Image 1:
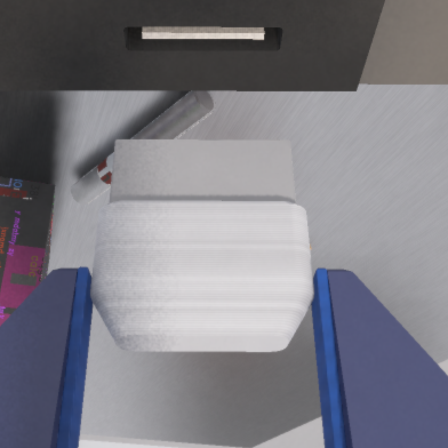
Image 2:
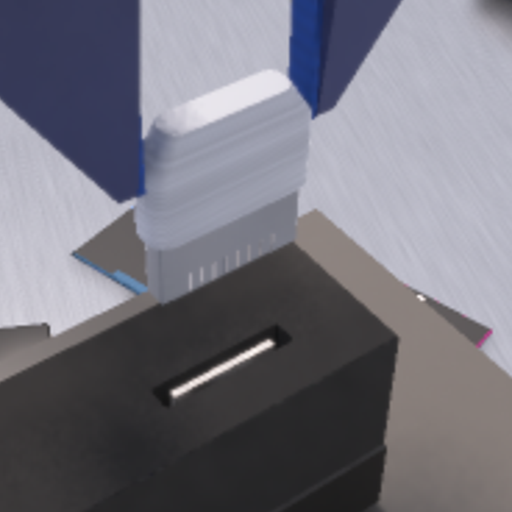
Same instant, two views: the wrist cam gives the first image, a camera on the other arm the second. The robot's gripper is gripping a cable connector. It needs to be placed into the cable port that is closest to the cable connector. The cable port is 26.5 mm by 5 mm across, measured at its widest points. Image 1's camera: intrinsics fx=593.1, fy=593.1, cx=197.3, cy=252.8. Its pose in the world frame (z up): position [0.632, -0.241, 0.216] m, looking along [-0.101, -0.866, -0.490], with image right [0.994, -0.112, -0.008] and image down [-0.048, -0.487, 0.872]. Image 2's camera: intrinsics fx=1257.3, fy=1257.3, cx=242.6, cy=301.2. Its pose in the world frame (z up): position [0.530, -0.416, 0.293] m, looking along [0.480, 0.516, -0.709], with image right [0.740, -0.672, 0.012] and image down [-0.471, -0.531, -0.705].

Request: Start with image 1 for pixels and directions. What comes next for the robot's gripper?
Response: It's lined up and straight, so guide it straight in.
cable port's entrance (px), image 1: (203, 39)
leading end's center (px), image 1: (202, 147)
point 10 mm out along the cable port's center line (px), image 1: (202, 82)
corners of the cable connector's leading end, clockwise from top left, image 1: (114, 138), (290, 138), (287, 157), (118, 156)
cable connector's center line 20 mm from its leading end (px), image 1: (202, 265)
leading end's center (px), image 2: (223, 264)
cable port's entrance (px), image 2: (223, 364)
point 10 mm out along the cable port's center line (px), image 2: (223, 323)
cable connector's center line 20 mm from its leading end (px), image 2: (223, 163)
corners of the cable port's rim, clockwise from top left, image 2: (149, 389), (276, 322), (294, 340), (166, 408)
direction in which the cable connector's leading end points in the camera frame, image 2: [-0.01, 0.71, 0.71]
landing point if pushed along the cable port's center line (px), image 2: (223, 364)
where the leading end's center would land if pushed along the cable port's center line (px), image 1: (203, 39)
